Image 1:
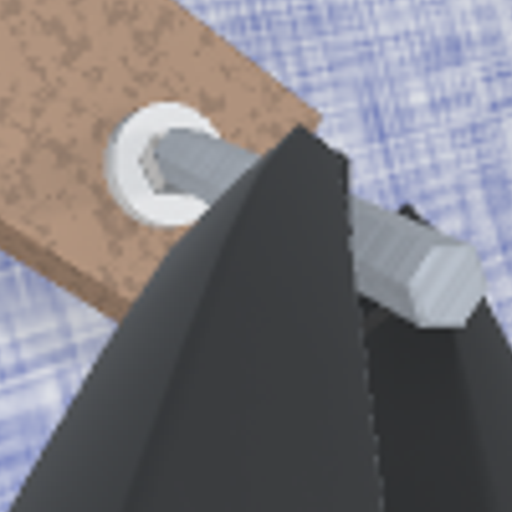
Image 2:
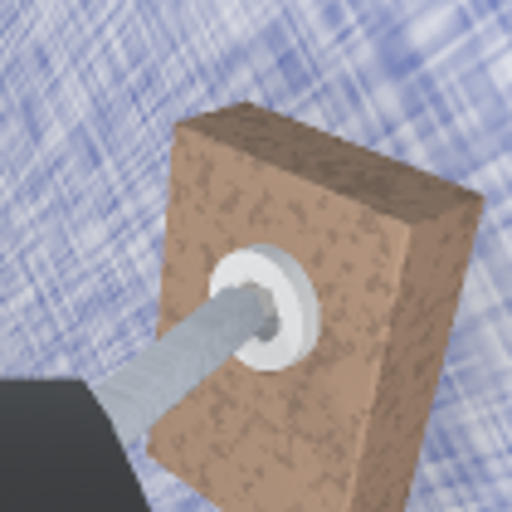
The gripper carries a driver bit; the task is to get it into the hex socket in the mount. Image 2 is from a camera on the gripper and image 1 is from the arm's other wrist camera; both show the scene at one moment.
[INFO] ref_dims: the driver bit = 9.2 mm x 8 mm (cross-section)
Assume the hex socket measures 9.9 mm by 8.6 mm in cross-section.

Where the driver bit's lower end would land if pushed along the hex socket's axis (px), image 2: (247, 308)
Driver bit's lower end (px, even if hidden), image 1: (180, 153)
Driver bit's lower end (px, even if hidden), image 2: (240, 311)
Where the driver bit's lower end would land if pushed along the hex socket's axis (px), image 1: (176, 155)
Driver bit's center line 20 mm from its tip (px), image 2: (177, 364)
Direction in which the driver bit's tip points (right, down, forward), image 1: [-0.44, -0.17, 0.88]
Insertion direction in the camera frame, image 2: [0.81, -0.34, 0.48]
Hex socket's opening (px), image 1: (172, 163)
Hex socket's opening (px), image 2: (254, 312)

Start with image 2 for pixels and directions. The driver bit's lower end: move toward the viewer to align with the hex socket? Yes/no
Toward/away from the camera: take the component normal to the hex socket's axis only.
Yes
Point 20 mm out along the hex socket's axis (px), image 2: (154, 354)

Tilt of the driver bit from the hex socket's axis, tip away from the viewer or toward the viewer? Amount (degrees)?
16.4° away
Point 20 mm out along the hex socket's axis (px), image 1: (236, 144)
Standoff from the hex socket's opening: 0.0014 m
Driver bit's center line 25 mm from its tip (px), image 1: (242, 184)

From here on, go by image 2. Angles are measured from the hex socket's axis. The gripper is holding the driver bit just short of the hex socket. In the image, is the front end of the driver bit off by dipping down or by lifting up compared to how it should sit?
up

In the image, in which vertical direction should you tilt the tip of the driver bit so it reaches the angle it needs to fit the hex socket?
Down
